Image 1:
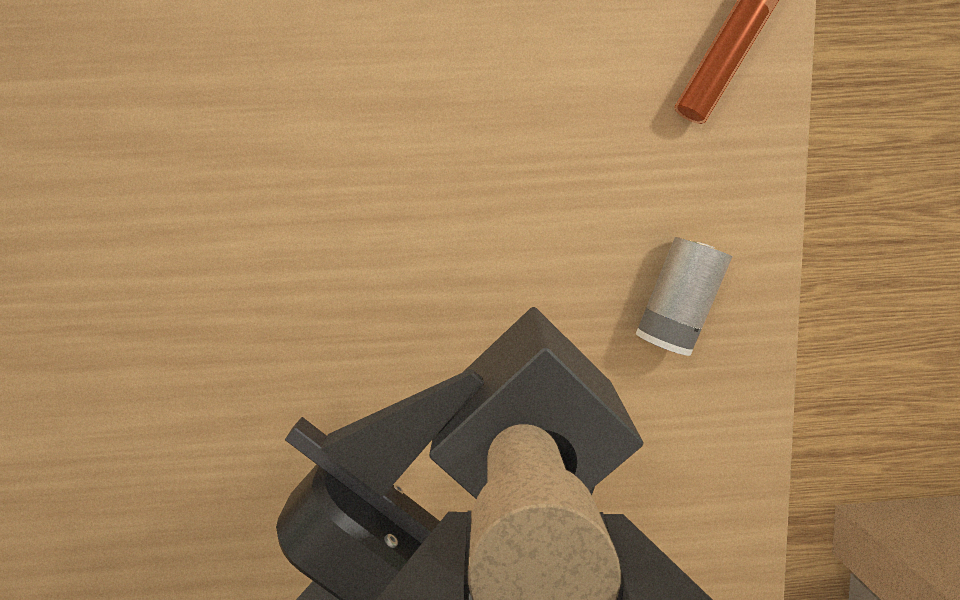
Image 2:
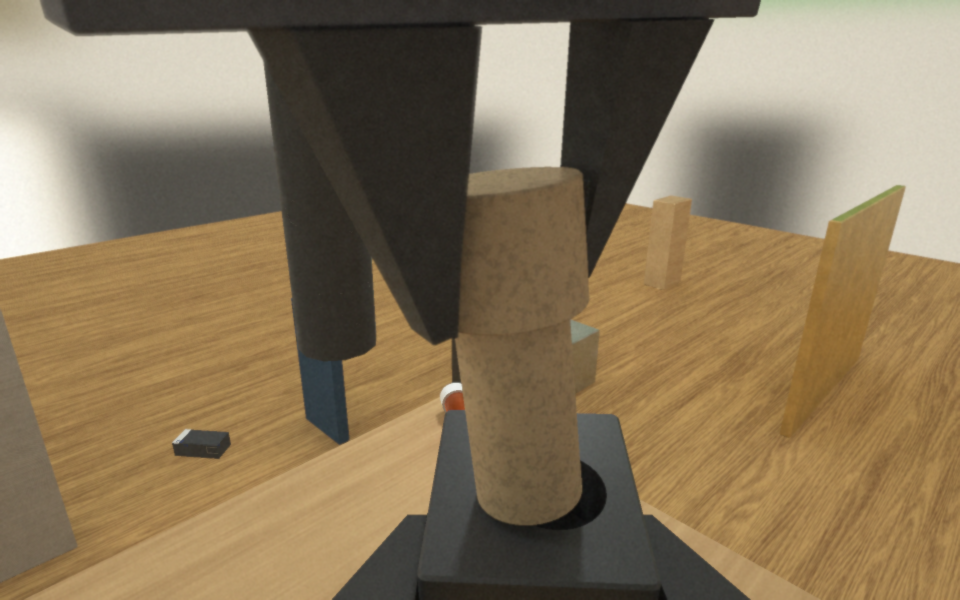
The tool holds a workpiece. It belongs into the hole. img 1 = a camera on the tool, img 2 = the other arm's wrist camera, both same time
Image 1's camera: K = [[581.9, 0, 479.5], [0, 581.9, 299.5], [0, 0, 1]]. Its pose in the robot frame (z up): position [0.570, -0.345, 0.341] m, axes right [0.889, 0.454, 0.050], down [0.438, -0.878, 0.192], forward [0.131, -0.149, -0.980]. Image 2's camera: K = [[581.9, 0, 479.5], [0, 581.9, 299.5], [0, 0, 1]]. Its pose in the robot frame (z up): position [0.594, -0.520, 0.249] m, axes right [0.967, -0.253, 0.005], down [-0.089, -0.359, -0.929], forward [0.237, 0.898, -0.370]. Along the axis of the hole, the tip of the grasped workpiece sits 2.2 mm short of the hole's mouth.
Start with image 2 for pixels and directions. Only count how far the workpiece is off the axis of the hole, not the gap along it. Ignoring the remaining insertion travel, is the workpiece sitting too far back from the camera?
No.
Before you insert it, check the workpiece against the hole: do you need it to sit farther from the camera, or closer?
Farther
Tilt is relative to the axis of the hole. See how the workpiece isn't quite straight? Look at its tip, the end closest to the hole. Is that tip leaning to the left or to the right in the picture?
Right
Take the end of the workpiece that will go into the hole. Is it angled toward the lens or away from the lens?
Toward the lens
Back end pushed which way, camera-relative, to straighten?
Toward the camera.
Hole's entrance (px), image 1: [540, 463]
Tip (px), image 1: [523, 459]
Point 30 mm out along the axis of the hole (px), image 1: [549, 515]
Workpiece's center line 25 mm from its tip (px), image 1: [528, 489]
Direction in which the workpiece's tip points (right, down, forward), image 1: [0.01, -0.08, 1.00]
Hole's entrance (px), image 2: [553, 488]
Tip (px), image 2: [529, 488]
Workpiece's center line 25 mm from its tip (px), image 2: [519, 395]
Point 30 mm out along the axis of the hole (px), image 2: [560, 385]
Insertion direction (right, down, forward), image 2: [0.01, 0.90, 0.45]
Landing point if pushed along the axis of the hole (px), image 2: [528, 495]
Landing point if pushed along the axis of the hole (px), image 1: [523, 456]
